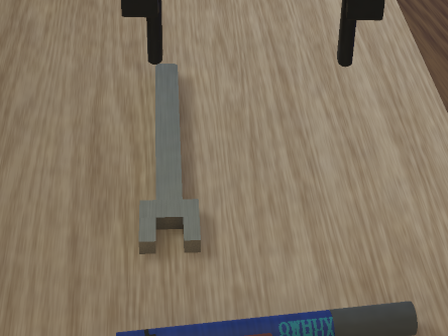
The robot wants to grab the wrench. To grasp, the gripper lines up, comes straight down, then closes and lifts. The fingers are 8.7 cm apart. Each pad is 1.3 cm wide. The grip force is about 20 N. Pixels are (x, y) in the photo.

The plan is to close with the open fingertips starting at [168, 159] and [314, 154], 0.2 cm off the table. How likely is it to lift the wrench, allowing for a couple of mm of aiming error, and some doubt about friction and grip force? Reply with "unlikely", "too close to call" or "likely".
unlikely
